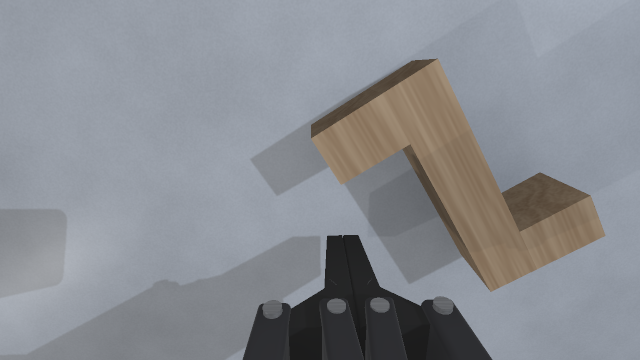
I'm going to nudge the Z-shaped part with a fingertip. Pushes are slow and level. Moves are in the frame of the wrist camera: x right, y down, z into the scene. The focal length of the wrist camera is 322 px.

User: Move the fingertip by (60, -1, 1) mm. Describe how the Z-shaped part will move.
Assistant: It slides, and turns counterclockwise by about 20° (seen from above).

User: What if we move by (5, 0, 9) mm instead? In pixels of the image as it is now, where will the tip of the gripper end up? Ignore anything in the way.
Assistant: (354, 252)

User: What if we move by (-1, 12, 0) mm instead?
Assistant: (338, 290)

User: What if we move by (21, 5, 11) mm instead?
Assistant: (392, 262)

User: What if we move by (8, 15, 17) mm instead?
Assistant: (358, 284)
